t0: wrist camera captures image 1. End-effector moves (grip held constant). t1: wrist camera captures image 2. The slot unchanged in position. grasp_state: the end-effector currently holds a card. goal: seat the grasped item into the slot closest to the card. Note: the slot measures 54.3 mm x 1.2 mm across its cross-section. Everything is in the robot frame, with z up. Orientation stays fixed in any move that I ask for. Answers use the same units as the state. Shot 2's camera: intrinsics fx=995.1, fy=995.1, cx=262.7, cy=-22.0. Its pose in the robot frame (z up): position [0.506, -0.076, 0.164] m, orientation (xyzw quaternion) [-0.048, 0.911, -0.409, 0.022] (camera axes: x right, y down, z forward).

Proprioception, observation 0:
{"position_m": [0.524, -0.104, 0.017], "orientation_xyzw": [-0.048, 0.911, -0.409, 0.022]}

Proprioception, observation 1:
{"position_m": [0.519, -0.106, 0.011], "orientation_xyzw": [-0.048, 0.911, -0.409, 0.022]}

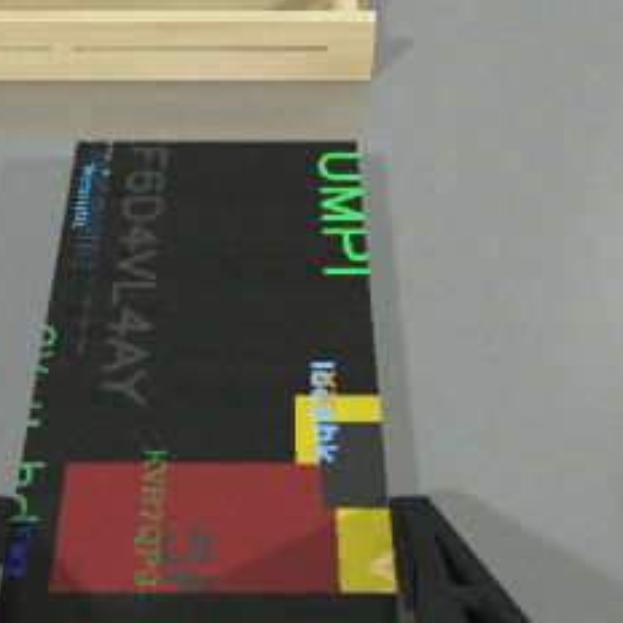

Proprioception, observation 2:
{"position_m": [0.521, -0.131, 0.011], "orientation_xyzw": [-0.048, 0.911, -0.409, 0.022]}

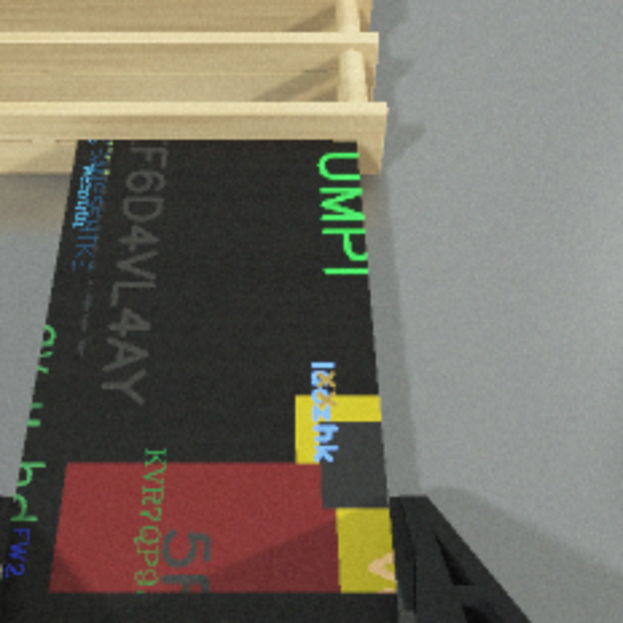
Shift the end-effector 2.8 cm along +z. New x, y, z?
[0.521, -0.131, 0.039]
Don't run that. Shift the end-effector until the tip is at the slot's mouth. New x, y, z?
[0.526, -0.132, 0.009]
